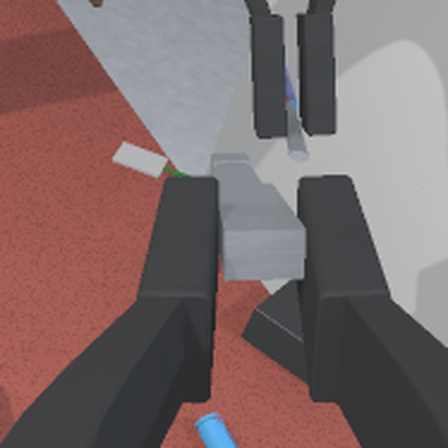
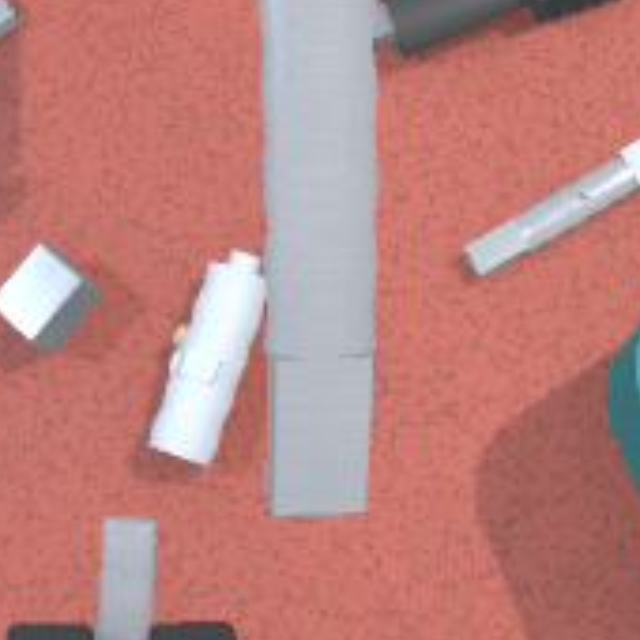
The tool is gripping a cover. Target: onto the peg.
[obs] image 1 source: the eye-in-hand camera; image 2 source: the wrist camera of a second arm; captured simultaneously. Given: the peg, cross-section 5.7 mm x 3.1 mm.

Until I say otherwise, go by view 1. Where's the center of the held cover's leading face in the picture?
(228,166)

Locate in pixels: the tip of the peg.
(299,156)

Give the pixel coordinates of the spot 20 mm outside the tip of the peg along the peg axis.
(305,184)

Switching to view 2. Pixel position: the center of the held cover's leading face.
(314,501)

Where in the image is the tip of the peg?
(129,519)

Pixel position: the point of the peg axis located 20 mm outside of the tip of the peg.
(136,324)

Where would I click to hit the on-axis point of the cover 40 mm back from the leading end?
(320,116)

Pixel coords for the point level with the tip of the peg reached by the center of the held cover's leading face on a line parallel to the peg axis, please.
(313,520)

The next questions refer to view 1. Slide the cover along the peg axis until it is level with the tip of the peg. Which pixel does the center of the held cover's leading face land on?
(228,163)

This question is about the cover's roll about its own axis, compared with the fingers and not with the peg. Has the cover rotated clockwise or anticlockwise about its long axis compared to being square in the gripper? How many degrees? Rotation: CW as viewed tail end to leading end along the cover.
anticlockwise, 1°

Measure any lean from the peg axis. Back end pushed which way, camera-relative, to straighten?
Away from the camera.

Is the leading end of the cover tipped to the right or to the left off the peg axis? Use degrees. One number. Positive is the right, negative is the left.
-5

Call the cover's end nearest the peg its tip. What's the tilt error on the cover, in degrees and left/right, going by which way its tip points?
5° left

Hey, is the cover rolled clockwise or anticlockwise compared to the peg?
anticlockwise

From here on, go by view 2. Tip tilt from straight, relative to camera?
15° away from the camera.

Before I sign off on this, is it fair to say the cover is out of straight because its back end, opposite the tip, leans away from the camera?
No
